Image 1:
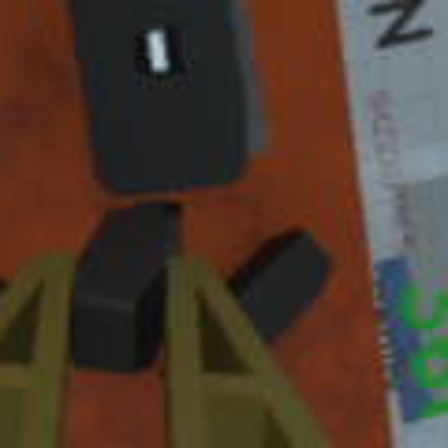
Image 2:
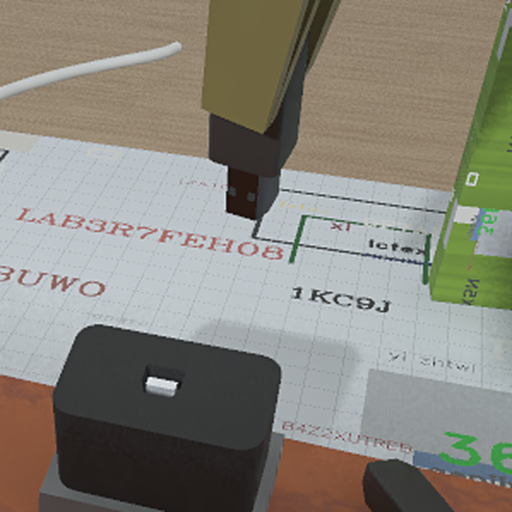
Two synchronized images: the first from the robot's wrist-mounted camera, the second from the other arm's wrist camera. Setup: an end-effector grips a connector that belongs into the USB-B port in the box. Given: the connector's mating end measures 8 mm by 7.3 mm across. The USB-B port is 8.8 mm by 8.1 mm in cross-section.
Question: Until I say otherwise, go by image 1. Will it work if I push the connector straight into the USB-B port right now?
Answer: No. Swing the connector's rear end 5 degrees right, pivoting on its tip. Twist it 11 degrees counterclockwise, as seen from its rear end. Shift the connector 3 mm left and 14 mm up in the image. Then guide it straight in.
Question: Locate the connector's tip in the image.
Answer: (155, 227)
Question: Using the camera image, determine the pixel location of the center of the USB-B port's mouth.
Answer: (157, 51)
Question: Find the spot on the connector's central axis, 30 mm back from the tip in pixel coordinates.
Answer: (118, 304)
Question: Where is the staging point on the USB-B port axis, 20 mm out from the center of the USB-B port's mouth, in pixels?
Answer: (150, 76)
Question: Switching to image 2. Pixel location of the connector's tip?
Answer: (248, 203)
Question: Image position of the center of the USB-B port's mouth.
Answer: (161, 381)
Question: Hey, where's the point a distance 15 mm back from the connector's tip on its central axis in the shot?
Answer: (253, 138)
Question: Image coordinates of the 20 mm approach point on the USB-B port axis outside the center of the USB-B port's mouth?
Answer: (164, 317)
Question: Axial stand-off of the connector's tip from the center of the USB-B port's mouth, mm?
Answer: 52 mm
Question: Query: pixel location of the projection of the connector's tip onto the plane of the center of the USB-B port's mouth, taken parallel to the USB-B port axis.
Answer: (226, 393)
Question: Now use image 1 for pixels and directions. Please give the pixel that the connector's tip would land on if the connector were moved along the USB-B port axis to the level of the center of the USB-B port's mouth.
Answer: (171, 132)
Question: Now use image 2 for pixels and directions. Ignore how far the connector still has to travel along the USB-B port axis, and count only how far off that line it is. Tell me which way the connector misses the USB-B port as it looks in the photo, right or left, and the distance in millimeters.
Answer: Right, 14 millimeters
